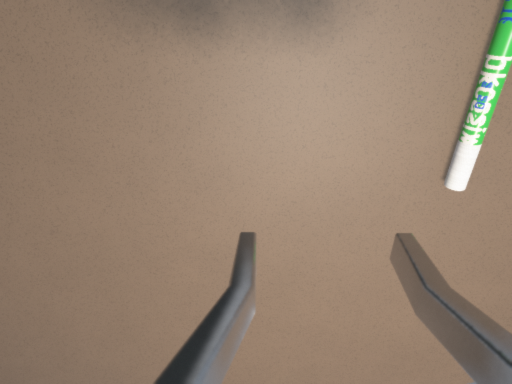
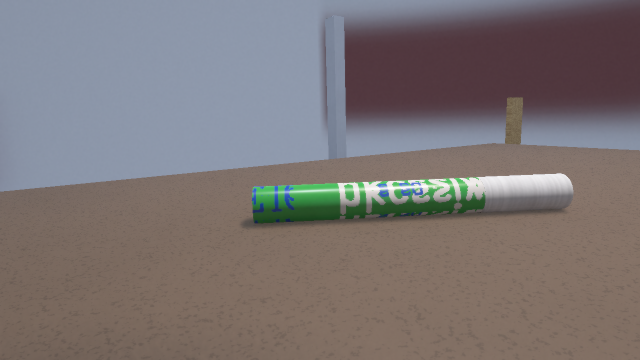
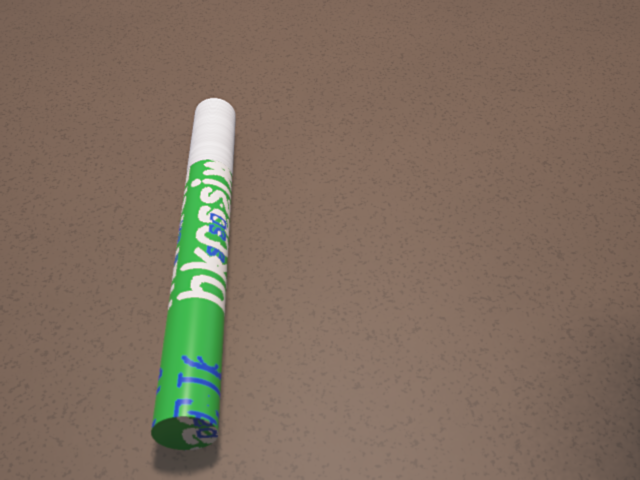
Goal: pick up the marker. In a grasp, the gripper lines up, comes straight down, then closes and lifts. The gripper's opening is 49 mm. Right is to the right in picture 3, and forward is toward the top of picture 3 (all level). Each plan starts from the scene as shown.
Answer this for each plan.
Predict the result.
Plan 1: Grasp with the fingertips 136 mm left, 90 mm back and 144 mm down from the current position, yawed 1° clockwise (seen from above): The fingers miss it, and close on air.
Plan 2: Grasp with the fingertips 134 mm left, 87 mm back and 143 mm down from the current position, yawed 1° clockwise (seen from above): The fingers miss it, and close on air.
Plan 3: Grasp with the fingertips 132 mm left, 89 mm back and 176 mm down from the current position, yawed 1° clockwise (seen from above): A finger hits the table on the way in.
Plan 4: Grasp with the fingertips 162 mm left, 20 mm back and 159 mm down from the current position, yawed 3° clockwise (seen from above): A finger hits the marker on the way in.
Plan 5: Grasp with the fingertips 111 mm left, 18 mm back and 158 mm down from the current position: A finger hits the marker on the way in.
